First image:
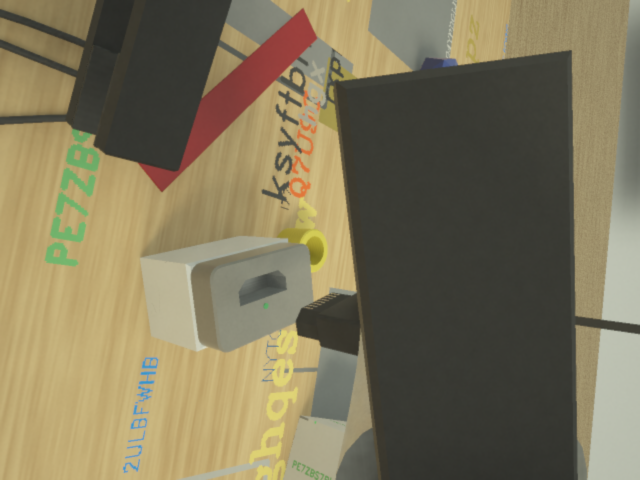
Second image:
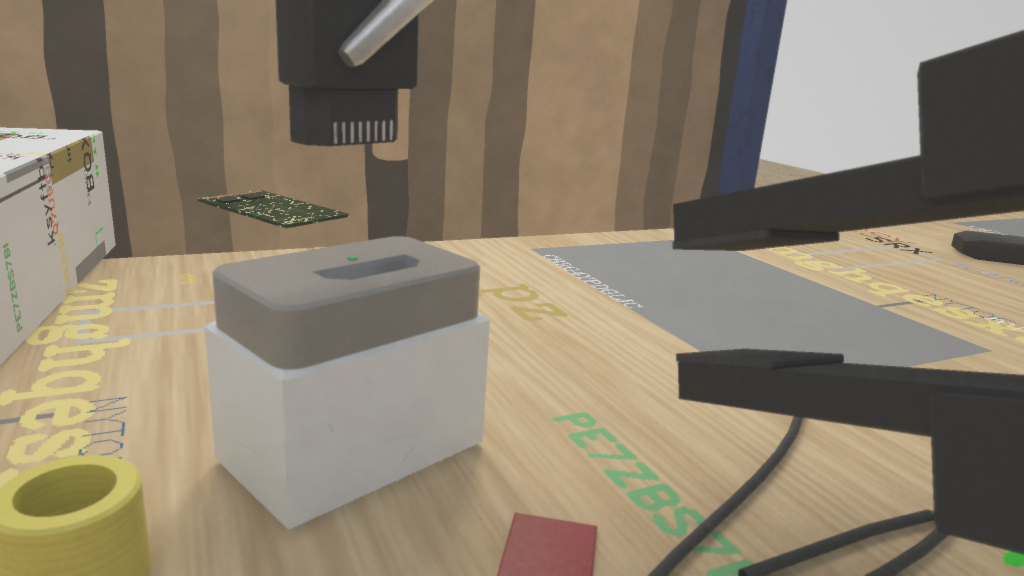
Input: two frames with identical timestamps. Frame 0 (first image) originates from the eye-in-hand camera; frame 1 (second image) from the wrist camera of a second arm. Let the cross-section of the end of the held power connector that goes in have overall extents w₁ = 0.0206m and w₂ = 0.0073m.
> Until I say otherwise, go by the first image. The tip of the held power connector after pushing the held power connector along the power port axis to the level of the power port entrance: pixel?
[267, 301]

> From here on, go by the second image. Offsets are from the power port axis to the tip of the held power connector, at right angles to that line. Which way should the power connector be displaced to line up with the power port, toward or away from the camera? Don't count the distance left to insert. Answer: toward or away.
toward

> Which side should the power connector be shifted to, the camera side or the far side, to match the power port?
The camera side, 4 mm.

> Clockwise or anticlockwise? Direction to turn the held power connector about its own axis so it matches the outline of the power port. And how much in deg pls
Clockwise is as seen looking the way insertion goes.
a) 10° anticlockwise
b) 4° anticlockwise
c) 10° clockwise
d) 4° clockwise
d

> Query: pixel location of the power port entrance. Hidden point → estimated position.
[372, 267]

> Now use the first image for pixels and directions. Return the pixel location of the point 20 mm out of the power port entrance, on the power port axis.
[307, 293]

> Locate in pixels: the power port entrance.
[263, 286]

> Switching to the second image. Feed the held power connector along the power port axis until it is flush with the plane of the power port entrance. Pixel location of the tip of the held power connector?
[352, 261]

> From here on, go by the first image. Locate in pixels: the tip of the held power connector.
[318, 311]

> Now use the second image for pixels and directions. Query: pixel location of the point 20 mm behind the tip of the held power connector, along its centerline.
[350, 25]

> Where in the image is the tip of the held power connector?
[351, 141]

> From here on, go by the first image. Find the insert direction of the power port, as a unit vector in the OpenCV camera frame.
[-0.75, -0.05, 0.65]

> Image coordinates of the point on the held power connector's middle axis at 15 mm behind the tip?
[357, 318]

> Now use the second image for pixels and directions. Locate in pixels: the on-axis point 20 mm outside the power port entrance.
[373, 161]

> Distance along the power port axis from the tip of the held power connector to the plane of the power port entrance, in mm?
23 mm
